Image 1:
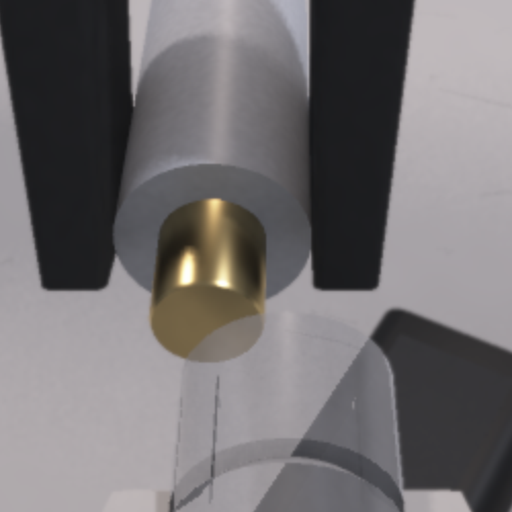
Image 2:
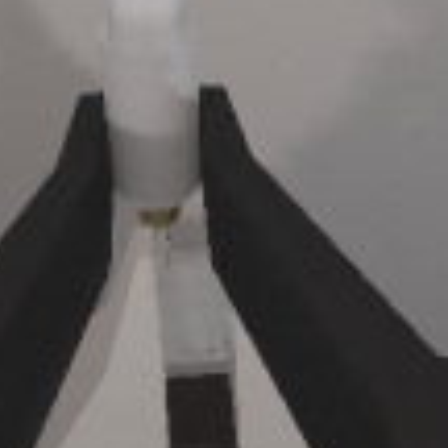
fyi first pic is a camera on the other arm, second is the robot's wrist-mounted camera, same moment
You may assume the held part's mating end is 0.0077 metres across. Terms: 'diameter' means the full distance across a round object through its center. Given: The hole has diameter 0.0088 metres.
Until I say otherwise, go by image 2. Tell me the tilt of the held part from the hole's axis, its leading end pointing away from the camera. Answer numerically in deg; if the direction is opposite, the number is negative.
0
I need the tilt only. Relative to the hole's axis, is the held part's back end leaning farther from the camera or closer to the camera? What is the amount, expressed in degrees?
0 degrees
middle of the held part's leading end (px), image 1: (206, 324)
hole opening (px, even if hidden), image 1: (286, 386)
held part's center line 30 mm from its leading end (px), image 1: (225, 59)
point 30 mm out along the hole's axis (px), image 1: (286, 93)
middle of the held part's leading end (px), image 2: (159, 209)
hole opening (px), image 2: (192, 232)
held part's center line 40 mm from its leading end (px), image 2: (146, 14)
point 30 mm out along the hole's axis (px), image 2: (186, 95)
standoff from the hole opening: 5 mm
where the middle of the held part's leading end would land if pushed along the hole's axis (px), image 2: (160, 232)
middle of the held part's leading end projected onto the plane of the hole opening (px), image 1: (201, 391)
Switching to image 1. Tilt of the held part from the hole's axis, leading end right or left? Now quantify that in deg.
0 degrees
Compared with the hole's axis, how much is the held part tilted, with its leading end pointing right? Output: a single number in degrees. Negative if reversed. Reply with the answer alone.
0
